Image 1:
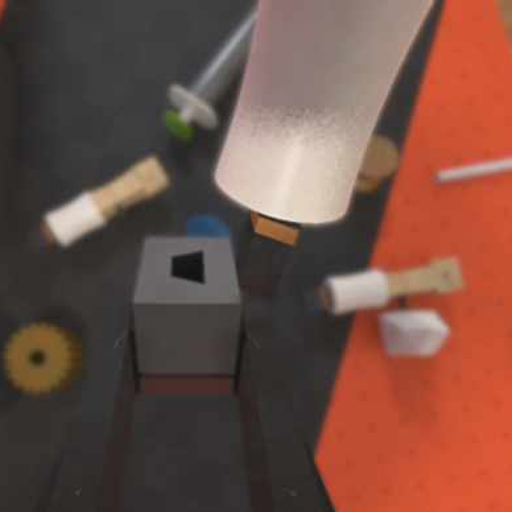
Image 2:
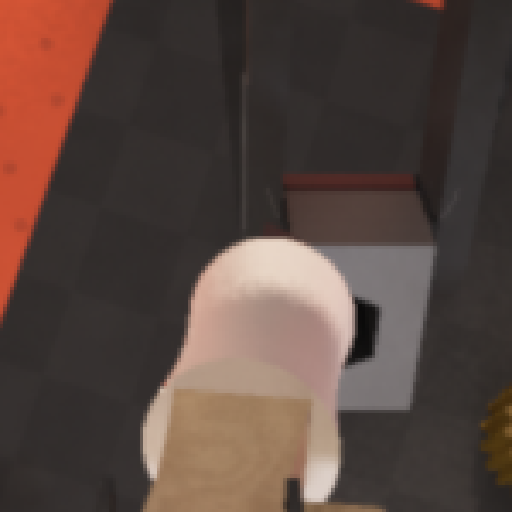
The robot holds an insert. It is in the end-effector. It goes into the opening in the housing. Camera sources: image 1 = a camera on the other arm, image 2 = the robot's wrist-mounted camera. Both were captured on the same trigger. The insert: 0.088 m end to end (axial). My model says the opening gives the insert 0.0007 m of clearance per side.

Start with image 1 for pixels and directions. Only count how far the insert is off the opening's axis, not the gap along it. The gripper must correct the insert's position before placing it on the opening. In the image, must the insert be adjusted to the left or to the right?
To the left
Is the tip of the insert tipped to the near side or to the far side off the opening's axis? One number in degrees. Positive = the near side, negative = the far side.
-3
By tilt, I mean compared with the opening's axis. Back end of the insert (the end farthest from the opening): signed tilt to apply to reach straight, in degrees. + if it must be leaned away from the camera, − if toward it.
3°
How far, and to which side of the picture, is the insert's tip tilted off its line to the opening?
9° to the left
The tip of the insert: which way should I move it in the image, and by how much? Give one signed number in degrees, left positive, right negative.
-9°
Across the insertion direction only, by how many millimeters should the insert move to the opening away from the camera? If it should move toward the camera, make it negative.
+12 mm
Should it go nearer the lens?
No
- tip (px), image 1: (251, 277)
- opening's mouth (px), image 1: (187, 266)
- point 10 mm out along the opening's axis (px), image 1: (188, 218)
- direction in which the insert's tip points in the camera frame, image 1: [-0.16, 0.75, 0.64]
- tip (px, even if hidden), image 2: (284, 266)
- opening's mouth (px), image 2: (354, 332)
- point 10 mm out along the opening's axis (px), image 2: (361, 372)
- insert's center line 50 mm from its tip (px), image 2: (231, 488)
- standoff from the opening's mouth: 5 mm
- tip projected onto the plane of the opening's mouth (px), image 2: (282, 248)
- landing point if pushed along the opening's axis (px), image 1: (248, 302)
